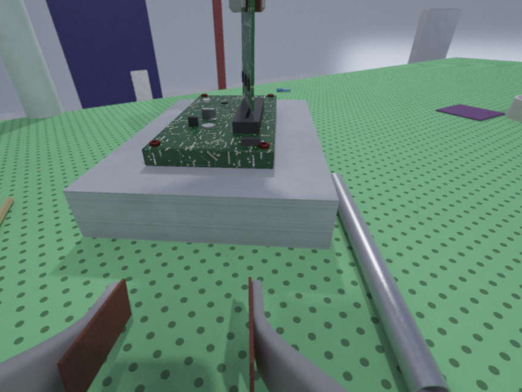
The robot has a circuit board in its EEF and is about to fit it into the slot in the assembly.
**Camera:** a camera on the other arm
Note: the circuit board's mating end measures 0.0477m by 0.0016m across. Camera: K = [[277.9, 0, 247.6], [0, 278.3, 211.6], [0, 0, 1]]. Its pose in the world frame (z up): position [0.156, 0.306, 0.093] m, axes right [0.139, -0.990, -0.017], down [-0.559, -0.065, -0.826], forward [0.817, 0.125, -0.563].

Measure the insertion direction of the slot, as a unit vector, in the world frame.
[0.00, 0.00, -1.00]
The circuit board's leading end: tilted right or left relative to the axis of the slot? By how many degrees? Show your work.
Leading end at (247, 102)
30 mm back along its center line: (247, 51)
If it were straight, that would be at (246, 51)
The difference has a component of 0.5 px right
At about 1.61 px/mm, that's 0.5 / 1.61 = 0.3 mm
Its back end leans asin(0.3 / 30) = 1° that way, so its leading end points left
Answer: left, 1°
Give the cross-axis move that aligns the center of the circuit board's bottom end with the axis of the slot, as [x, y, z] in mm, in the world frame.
[-5.1, -2.5, 0.0]
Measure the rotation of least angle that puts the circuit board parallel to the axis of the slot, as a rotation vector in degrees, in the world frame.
[-1, 0, 0]
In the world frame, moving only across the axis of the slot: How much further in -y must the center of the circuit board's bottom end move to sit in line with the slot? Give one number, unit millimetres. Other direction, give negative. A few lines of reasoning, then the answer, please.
Move right ≈ 1.7 mm, along [0.14, -0.99, 0.00]
Move away from the camera ≈ -5.4 mm, along [0.99, 0.14, 0.00]
y: 1.7 × -0.99 + -5.4 × 0.14 = -2.4 mm
Answer: 2.4
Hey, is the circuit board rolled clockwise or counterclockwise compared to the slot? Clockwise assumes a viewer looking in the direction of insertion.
counterclockwise
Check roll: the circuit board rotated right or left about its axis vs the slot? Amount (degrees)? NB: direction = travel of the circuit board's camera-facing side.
right, 13°
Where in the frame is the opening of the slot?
(250, 107)
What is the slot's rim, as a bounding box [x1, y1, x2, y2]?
[244, 99, 254, 118]
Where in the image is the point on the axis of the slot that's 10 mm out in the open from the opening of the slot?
(250, 91)
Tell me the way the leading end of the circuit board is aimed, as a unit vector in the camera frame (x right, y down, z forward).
[0.01, 0.83, 0.56]
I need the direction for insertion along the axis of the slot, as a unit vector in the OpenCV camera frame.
[0.02, 0.83, 0.56]
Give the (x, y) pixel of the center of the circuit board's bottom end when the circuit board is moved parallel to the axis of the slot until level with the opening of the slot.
(247, 106)
